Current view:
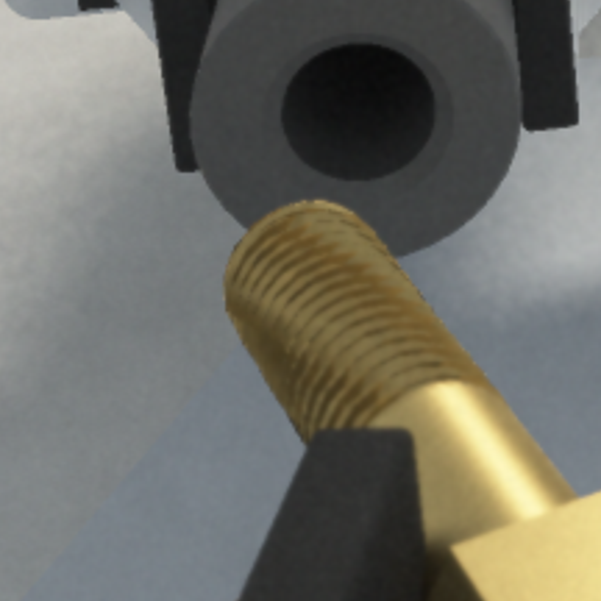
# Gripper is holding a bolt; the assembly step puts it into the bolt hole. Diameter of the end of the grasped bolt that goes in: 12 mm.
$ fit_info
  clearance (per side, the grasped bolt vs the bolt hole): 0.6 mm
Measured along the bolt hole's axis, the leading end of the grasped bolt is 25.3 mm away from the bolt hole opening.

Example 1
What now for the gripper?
Tilt the bolt's rear end 19° to the left and 5° further from the camera, pivoting on its tip. Move the bolt 3 mm to the right and 1 mm nearer to the camera. Then push it straight in.
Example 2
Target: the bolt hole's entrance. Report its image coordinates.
(358, 120)
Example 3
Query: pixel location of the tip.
(300, 271)
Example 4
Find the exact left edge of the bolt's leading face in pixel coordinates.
(222, 278)
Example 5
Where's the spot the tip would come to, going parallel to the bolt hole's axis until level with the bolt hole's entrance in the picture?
(318, 128)
